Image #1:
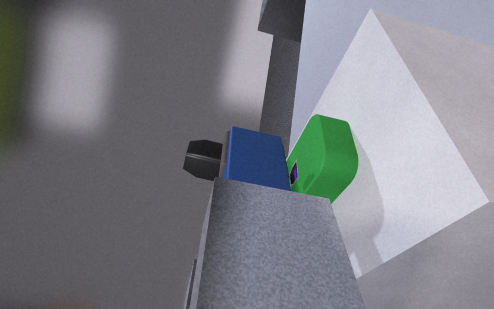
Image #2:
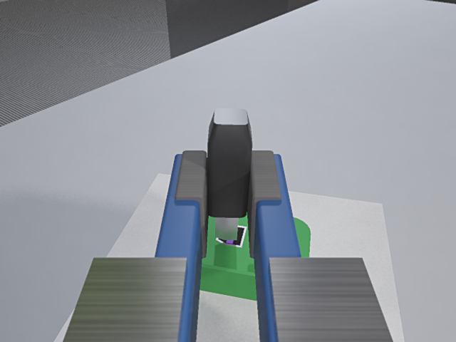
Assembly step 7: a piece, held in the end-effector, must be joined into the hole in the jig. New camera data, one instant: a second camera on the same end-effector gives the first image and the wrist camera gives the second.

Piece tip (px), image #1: [286, 178]
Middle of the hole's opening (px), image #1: [293, 174]
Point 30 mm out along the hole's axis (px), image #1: [227, 160]
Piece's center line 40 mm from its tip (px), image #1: [195, 157]
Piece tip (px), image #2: [225, 231]
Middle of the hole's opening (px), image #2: [231, 234]
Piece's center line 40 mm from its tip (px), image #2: [230, 128]
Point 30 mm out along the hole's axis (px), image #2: [231, 164]
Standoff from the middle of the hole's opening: 3.1 mm
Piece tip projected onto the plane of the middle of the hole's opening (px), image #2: [225, 238]
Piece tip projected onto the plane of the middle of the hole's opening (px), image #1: [292, 179]
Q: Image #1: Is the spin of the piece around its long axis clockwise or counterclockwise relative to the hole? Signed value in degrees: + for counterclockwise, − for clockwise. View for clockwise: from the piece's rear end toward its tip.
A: +13
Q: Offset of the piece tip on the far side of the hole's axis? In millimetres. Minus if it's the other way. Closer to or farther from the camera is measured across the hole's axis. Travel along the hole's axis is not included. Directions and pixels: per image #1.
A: -0.2
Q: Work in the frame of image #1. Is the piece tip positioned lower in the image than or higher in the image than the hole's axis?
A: Lower
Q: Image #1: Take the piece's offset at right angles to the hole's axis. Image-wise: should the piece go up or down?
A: Up
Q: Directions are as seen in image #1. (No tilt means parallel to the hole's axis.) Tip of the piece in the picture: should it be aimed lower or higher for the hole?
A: higher
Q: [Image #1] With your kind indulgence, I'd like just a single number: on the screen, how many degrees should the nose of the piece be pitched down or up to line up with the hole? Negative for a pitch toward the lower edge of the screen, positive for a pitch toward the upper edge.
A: +2°
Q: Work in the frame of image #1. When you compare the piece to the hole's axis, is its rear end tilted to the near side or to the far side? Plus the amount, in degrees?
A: Near side, 1 deg
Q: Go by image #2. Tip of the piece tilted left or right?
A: Left
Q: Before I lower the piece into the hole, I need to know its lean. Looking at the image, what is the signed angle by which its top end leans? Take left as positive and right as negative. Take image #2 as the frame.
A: -2°
